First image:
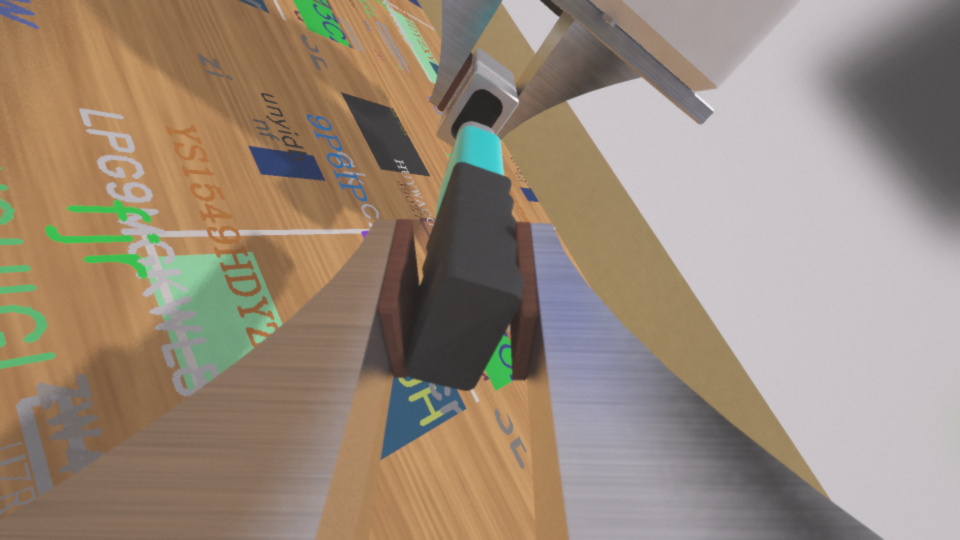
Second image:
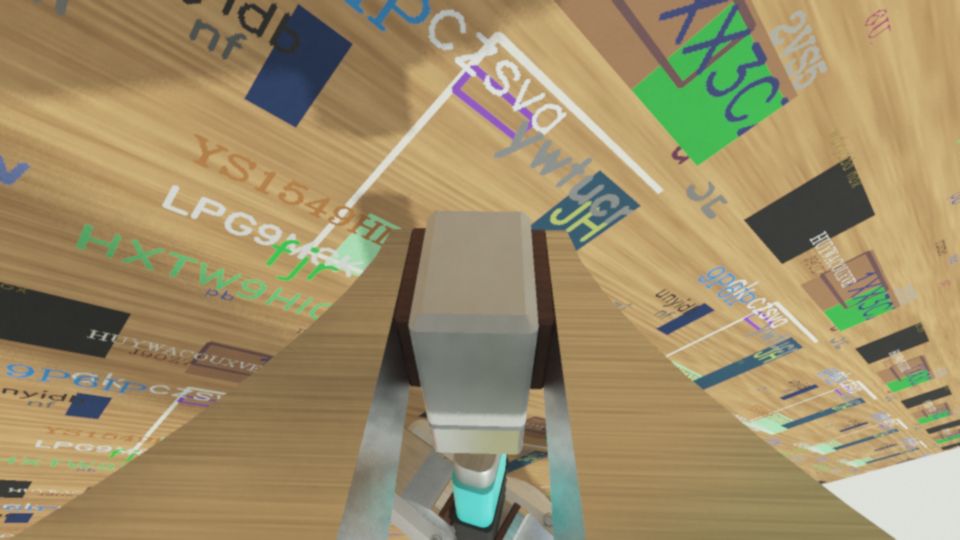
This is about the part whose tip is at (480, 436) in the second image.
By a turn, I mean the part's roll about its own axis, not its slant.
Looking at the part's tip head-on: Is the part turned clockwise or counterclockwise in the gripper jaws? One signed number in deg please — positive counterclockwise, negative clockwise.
19
